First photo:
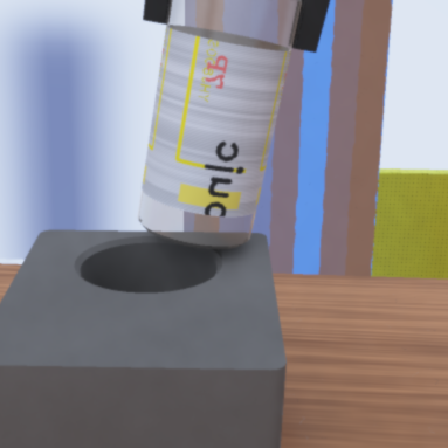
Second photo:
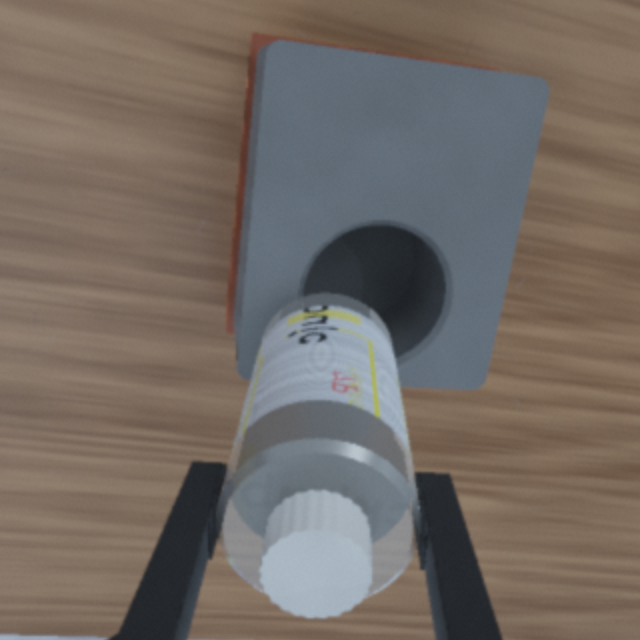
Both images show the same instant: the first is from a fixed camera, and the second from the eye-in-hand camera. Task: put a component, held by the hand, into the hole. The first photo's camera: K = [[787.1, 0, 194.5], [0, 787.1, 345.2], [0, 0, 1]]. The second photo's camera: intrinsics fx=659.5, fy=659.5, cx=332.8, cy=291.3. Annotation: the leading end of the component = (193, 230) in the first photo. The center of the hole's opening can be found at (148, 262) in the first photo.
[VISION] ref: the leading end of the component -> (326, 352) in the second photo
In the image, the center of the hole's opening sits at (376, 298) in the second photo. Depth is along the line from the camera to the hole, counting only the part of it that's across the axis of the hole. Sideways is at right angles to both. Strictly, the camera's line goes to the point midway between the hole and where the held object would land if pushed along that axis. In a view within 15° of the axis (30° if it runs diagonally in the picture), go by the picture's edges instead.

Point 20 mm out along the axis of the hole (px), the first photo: (147, 211)
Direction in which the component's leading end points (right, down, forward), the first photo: [-0.18, 0.88, 0.43]
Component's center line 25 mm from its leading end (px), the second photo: (325, 387)
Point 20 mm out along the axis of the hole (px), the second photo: (390, 319)
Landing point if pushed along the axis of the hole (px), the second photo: (324, 345)
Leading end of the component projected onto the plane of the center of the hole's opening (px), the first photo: (193, 244)
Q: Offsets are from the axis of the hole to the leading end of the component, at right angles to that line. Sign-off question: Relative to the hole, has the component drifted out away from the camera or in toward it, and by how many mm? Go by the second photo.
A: Out away from the camera, 6.9 mm
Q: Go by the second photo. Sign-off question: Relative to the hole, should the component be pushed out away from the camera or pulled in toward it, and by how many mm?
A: In toward the camera, 6.9 mm
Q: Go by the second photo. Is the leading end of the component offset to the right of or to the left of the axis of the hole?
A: Left
